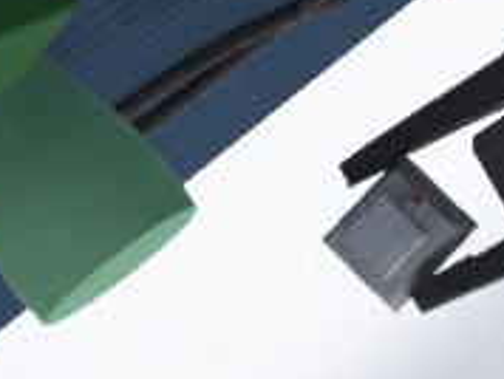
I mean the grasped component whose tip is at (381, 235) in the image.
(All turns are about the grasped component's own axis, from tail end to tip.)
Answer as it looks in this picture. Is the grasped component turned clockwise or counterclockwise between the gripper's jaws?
Counterclockwise

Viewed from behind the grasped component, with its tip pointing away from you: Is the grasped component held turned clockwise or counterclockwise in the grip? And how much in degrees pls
Clockwise, 16°

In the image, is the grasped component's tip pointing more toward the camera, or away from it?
Toward
